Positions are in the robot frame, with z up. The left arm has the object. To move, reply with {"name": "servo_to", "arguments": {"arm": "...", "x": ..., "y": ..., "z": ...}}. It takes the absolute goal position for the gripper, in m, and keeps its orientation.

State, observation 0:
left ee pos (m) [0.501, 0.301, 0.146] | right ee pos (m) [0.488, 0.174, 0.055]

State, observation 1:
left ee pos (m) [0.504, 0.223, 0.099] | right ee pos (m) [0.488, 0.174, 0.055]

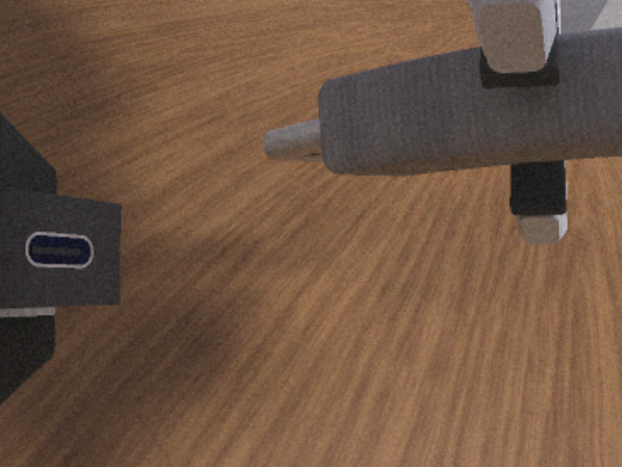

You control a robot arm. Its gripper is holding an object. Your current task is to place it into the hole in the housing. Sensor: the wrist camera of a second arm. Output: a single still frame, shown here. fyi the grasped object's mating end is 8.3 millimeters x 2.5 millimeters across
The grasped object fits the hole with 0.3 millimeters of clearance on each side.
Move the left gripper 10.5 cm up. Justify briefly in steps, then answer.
Now at [0.504, 0.223, 0.099]
Move by [0.000, 0.000, 0.105]
x: 0.504 + 0.000 = 0.504
y: 0.223 + 0.000 = 0.223
z: 0.099 + 0.105 = 0.204
Final answer: {"name": "servo_to", "arguments": {"arm": "left", "x": 0.504, "y": 0.223, "z": 0.204}}
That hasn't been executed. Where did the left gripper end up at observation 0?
[0.501, 0.301, 0.146]
